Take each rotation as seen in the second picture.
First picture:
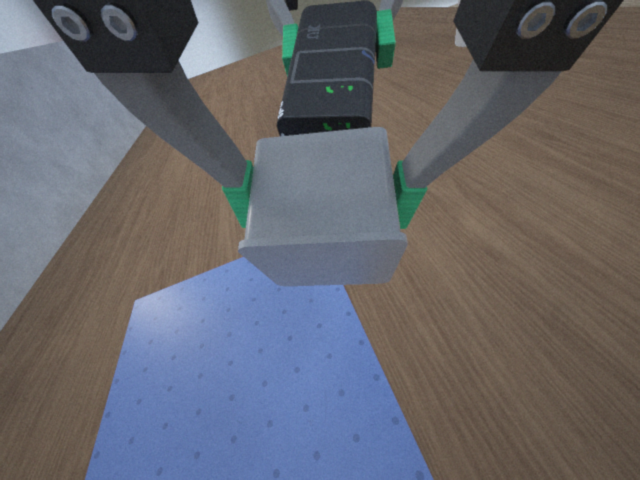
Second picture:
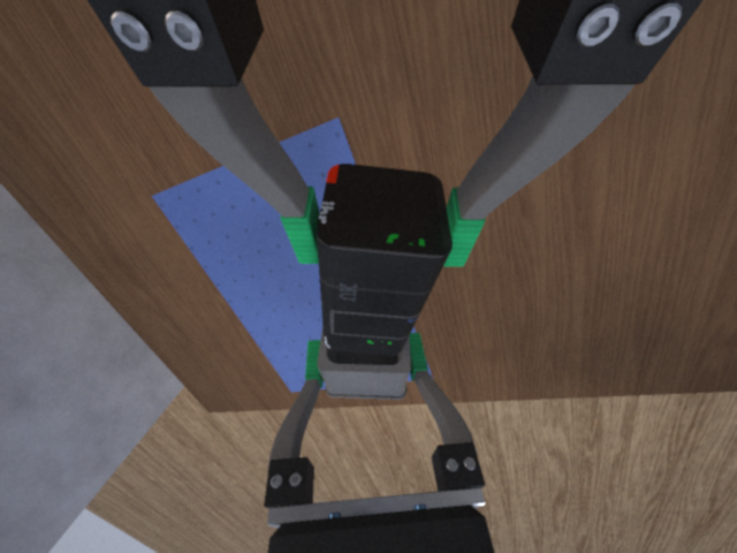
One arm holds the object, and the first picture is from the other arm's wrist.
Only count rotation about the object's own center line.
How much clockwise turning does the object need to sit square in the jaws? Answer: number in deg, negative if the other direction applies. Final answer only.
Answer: 0

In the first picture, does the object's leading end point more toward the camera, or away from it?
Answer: toward
